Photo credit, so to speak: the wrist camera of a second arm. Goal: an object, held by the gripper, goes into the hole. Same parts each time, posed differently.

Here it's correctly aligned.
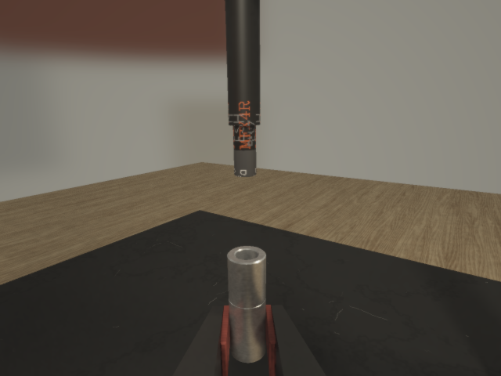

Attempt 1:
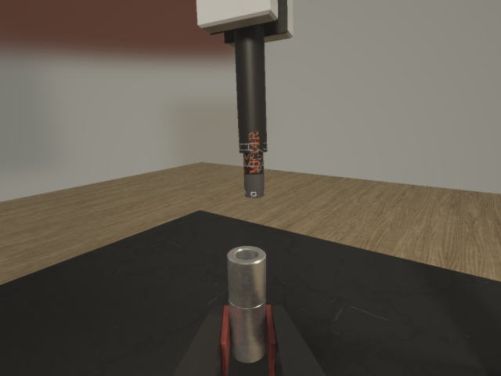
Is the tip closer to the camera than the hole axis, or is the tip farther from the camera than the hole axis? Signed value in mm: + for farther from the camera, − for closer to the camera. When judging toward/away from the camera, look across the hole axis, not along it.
9

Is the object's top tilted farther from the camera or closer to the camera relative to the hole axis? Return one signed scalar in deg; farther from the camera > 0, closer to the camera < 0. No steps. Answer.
4
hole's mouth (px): [246, 253]

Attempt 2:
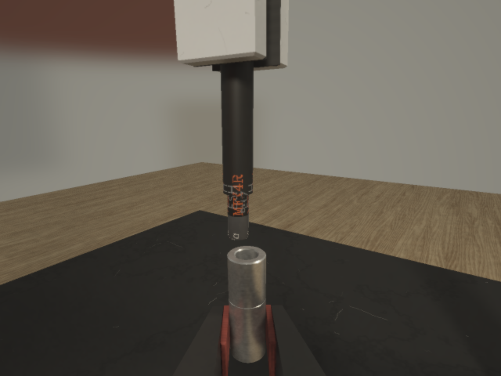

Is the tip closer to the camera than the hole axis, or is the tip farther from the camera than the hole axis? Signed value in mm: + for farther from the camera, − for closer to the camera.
1

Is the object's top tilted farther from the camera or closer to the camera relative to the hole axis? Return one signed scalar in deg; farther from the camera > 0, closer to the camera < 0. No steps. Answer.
-1
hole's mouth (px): [246, 253]
